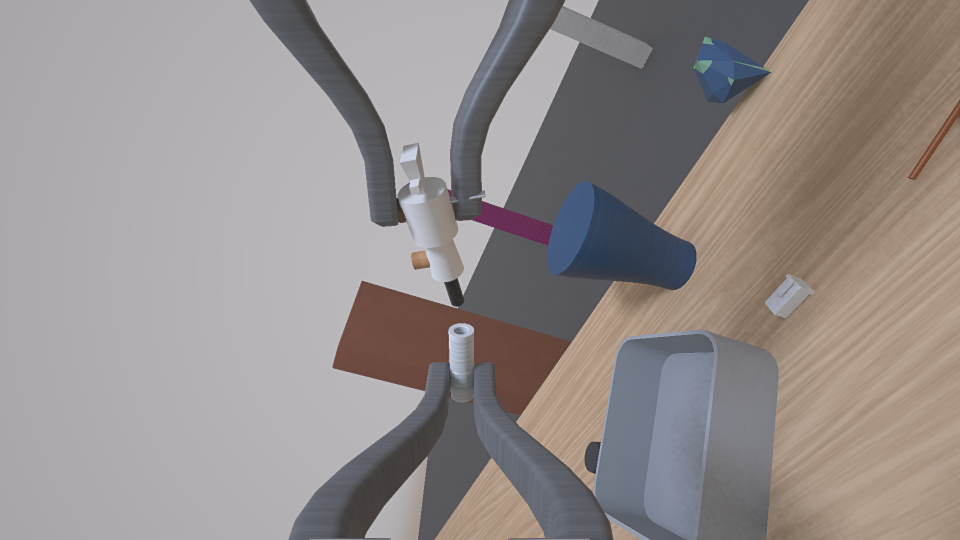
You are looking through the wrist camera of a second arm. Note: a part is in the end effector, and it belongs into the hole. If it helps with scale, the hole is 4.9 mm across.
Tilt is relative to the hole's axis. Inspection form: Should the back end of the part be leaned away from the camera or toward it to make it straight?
The back end should be leaned 14° away from the camera.
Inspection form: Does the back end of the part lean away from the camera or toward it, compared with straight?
The back end leans 14° toward the camera.
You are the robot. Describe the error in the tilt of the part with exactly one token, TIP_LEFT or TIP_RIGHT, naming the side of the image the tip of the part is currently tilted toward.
TIP_RIGHT
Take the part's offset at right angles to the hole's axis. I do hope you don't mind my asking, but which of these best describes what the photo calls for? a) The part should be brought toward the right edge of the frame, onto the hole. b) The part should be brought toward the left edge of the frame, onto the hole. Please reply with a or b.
a
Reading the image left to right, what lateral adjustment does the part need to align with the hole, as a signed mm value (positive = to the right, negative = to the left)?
+1.0 mm
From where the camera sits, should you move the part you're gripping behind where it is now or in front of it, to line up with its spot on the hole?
In front
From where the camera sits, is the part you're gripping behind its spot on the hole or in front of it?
Behind
